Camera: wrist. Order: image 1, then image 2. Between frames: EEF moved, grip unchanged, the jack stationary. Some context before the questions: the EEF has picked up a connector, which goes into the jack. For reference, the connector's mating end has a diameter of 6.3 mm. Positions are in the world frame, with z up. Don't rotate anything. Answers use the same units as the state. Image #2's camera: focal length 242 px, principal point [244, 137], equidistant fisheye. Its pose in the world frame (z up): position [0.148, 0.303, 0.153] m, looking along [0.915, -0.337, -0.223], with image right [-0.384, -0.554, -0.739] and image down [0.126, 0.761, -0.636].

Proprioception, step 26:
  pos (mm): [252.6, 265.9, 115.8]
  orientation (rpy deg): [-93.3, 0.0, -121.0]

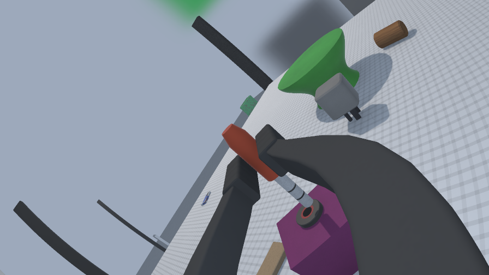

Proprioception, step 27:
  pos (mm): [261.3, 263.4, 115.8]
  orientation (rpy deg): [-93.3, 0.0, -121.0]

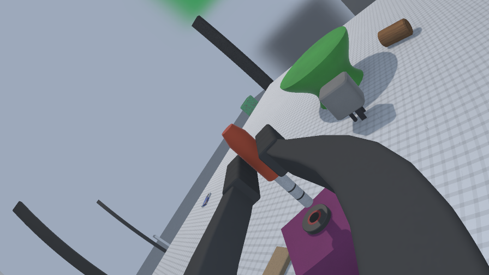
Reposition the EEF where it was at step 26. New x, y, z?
[252.6, 265.9, 115.8]

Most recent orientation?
[-93.3, 0.0, -121.0]
